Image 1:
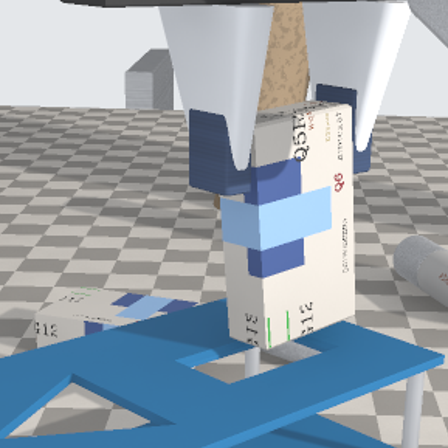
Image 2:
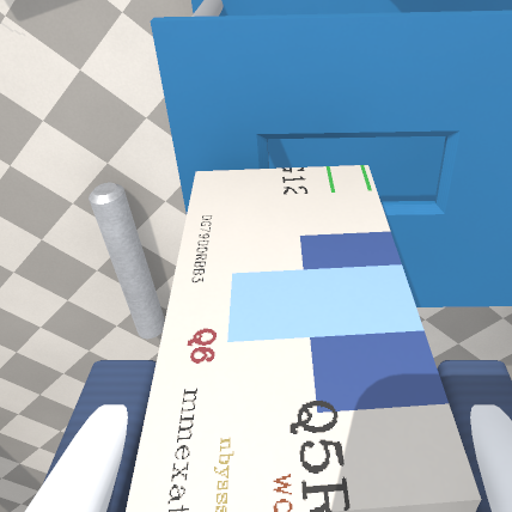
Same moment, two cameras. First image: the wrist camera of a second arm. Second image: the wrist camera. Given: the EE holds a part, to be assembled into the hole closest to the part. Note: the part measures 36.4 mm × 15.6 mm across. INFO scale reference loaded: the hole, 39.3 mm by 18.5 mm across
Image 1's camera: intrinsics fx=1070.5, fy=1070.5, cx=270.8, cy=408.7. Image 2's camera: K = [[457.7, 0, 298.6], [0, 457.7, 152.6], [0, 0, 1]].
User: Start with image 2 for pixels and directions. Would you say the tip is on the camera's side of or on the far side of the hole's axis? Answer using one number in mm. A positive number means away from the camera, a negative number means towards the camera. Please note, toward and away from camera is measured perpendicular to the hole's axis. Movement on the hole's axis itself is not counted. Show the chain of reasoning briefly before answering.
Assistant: Image 2: tip at [283, 194], hole at [355, 176]
Image 1: tip at [293, 327], hole at [258, 353]
Let g be the gap along the axis, d the offset away from image 2's camera, and s the offset to the right in image 2
s ≈ -16.4 mm
In image 2 it looks 1.1 mm out along the axis: 0.57 g + 0.81 d + 0.11 s = 1.1
In image 1 it looks 7.8 mm out along the axis: 0.93 g + 0.24 d - 0.26 s = 7.8
Solving: g = 3.5 mm, d = 1.1 mm
=> +1.1
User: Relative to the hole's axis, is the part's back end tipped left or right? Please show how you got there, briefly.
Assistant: Tip at [283, 194]
50 mm back along its center line: [298, 433]
If it were straight, that would be at [272, 427]
The difference has a component of 24.7 px right
At about 7.69 px/mm, that's 24.7 / 7.69 = 3.2 mm
Its back end leans asin(3.2 / 50) = 4° that way, so its tip points left
=> right
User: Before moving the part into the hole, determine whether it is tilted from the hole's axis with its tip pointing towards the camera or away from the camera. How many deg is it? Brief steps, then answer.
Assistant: Tip at [283, 194]
50 mm back along its center line: [298, 433]
If it were straight, that would be at [272, 427]
The difference has a component of 9.0 px away from the camera
At about 4.21 px/mm, that's 9.0 / 4.21 = 2.1 mm
Its back end leans asin(2.1 / 50) = 2° that way, so its tip points towards the camera
=> towards, 2°
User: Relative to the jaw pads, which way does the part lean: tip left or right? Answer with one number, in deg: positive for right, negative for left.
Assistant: -4
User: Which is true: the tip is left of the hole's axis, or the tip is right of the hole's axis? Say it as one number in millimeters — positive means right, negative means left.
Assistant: -16.4
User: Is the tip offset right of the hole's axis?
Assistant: no
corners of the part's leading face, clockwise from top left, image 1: [233, 338], [318, 307], [351, 317], [266, 350]
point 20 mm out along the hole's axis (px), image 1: [260, 285]
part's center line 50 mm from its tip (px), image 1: [286, 156]
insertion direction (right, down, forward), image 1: [-0.03, 0.91, 0.40]
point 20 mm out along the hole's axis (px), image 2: [367, 236]
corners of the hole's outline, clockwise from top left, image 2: [266, 142], [449, 139], [437, 207], [270, 210]
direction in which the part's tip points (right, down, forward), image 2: [-0.07, -0.55, 0.83]
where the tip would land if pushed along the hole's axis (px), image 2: [283, 185]
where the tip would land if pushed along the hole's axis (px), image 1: [293, 338]
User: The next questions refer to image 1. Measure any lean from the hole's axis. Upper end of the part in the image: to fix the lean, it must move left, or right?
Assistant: right
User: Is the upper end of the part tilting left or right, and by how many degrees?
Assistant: Left, 4 degrees
